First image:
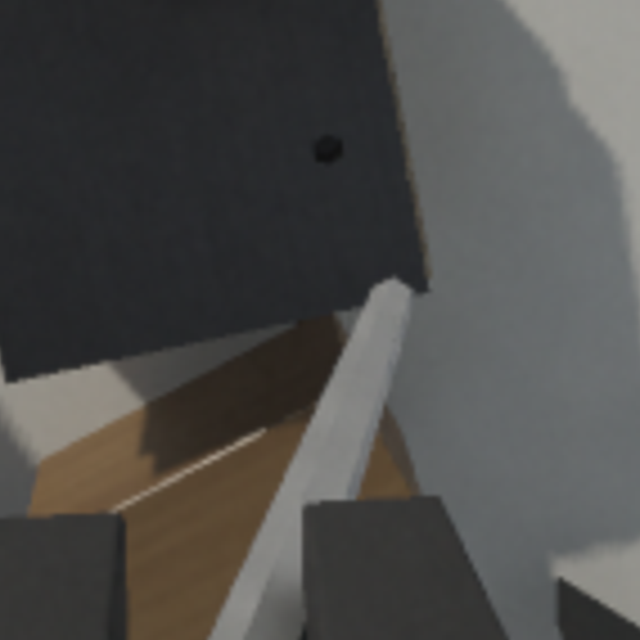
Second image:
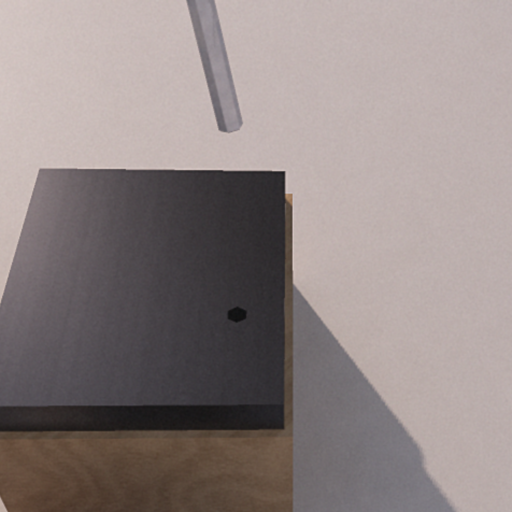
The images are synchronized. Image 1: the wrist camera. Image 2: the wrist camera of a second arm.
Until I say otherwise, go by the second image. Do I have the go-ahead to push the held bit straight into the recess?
No. Tilt the held bit's rear end 9 deg right and 14 deg towards the camera, pivoting on its tip. Turn it 11 deg counterclockwise, as seen from its rear end. Move the held bit 1.0 mm left and 1.1 mm away from the camera. Then push it straight in.
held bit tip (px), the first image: [392, 299]
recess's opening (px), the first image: [328, 149]
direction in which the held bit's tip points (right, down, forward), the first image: [0.14, 0.01, 0.99]
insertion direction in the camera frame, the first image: [-0.08, -0.18, 0.98]
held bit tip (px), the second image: [231, 128]
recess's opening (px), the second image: [237, 314]
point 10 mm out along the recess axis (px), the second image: [234, 273]
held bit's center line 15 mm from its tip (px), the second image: [204, 16]
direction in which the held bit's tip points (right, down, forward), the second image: [0.15, 0.80, 0.59]
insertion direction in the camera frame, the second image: [-0.05, 0.65, 0.76]
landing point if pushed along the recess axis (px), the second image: [243, 319]
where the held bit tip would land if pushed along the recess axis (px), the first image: [339, 156]
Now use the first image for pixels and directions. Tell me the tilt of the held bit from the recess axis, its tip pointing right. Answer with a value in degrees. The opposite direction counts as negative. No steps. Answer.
8
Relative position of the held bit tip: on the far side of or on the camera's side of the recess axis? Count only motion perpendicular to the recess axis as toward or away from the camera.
far side
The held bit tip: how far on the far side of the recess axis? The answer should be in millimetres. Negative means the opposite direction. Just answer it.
1.1
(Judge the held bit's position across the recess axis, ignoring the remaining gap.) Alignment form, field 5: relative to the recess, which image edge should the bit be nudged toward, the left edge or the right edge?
Left edge
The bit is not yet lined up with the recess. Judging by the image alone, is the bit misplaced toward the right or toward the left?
Toward the right
